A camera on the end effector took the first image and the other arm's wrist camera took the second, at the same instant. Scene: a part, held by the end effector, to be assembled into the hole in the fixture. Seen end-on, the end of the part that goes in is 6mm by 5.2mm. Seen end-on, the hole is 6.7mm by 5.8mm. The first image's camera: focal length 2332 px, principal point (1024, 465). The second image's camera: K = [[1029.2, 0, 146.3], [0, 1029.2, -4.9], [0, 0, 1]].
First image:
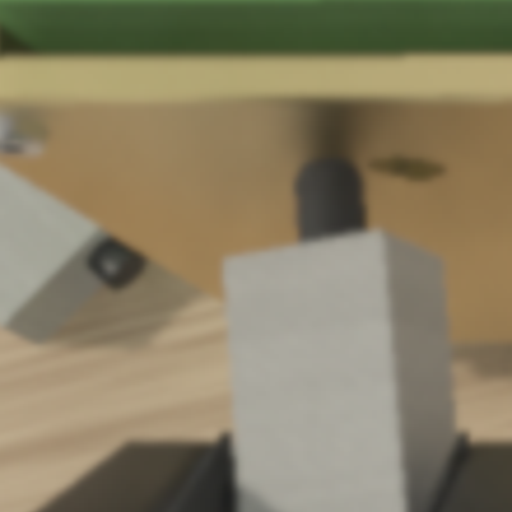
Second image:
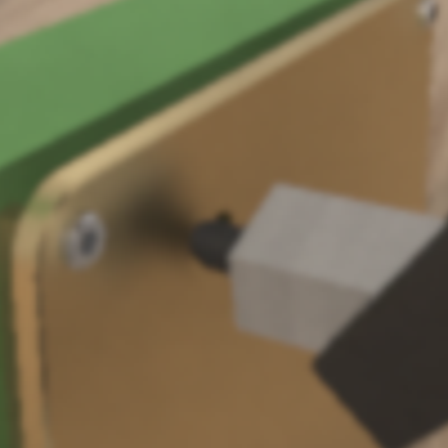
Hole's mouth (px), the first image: (407, 167)
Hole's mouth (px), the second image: (220, 233)
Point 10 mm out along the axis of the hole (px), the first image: (401, 295)
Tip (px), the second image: (197, 239)

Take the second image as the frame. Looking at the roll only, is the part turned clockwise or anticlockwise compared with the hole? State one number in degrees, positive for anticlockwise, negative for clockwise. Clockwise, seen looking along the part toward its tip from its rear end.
11

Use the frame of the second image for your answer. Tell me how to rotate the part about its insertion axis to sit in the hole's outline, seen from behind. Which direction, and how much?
Clockwise, 11 degrees

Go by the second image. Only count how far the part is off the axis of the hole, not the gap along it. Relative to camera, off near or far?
Near
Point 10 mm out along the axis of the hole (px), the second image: (297, 258)

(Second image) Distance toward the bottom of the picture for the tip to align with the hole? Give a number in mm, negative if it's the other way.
-1.4
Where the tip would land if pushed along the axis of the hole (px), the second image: (194, 238)
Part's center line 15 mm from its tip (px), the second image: (325, 271)
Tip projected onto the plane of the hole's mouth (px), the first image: (328, 161)
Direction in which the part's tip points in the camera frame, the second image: [-0.87, -0.11, 0.47]
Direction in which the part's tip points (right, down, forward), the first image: [-0.12, -0.98, 0.15]
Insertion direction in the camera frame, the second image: [-0.81, -0.14, 0.57]
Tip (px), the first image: (327, 166)

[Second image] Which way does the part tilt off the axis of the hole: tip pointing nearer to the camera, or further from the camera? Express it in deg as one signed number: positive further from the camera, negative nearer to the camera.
-6

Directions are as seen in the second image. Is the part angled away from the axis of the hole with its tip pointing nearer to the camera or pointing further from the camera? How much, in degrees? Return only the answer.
6 deg nearer
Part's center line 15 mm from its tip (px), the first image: (342, 358)

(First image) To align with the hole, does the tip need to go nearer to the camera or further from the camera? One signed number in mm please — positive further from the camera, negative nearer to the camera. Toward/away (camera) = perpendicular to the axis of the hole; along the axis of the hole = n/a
0.2
